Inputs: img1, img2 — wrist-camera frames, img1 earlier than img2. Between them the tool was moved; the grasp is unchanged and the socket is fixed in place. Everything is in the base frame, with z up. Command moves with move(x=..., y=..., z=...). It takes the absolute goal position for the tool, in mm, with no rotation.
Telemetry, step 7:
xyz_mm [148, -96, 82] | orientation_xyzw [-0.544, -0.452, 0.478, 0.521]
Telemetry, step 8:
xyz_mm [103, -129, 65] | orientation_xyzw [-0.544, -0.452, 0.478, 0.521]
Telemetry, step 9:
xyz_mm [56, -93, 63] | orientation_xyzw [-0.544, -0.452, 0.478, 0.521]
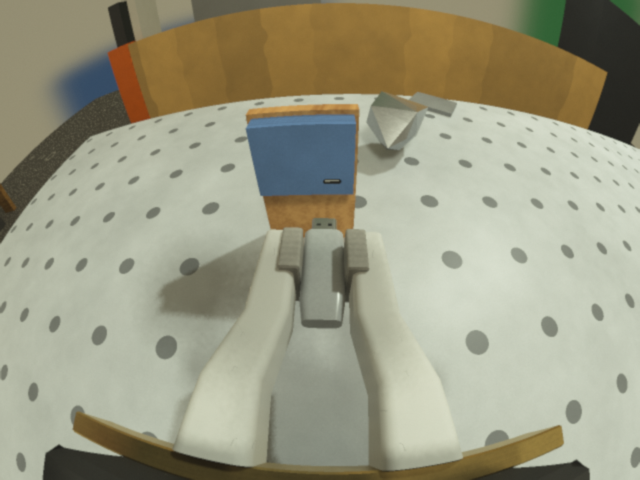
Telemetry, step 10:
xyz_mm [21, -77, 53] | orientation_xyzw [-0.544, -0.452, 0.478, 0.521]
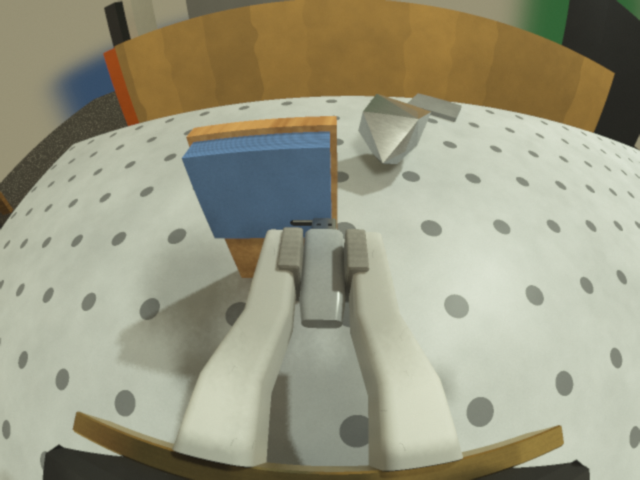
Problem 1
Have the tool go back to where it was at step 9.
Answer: move(x=56, y=-93, z=63)
